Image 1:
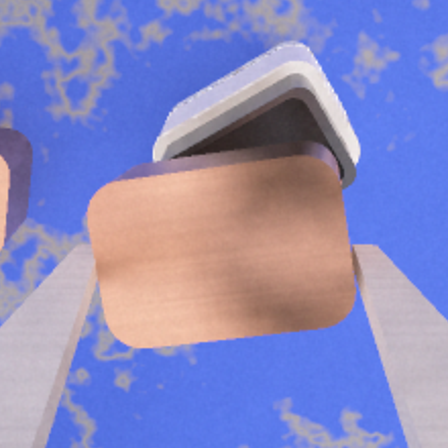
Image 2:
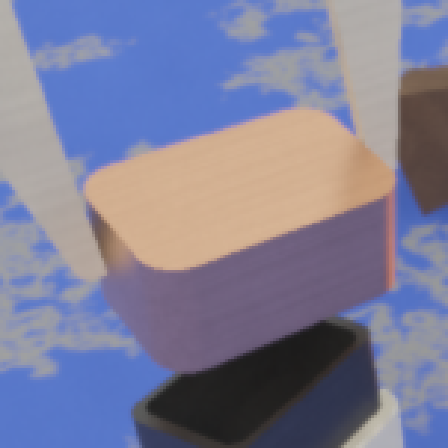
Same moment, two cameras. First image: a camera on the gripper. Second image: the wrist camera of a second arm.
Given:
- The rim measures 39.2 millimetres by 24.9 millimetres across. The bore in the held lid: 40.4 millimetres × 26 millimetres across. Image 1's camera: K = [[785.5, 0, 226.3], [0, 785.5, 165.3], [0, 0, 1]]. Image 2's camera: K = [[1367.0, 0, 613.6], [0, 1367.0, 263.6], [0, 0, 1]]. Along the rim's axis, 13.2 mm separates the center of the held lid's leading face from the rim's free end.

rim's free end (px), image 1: (254, 175)
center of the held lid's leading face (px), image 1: (233, 226)
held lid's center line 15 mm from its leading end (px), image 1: (224, 245)
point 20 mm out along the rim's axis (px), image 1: (253, 205)
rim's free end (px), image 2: (254, 370)
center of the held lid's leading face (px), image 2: (251, 283)
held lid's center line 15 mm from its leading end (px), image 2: (246, 215)
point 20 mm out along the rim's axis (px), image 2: (233, 278)
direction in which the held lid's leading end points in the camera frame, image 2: [-0.10, 0.77, 0.63]
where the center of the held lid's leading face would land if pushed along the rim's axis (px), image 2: (264, 342)
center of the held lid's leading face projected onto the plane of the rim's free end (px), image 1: (235, 205)
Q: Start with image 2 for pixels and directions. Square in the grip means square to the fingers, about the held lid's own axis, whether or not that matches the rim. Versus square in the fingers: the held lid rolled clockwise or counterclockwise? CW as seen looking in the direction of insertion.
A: counterclockwise
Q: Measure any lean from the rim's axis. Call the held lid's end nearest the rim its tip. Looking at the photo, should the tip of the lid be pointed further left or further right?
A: It should be pointed further right.
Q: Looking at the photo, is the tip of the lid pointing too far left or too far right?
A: It's pointing too far left.
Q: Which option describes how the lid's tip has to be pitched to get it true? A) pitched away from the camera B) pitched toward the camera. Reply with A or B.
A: B
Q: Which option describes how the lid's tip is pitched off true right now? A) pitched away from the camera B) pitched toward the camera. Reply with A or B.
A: A
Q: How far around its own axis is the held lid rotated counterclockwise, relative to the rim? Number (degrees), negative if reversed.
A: -21
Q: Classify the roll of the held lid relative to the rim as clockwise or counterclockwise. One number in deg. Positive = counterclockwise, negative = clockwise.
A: -21
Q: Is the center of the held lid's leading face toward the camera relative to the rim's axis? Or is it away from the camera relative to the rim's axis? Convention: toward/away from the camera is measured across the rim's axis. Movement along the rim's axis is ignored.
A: away
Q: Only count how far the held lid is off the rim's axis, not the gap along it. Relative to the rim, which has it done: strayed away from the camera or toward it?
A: away
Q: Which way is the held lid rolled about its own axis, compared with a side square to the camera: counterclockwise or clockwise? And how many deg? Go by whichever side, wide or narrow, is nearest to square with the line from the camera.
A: counterclockwise, 26 degrees
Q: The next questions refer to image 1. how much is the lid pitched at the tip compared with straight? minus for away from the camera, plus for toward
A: -7°
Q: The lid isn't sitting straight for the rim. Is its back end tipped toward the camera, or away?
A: Toward
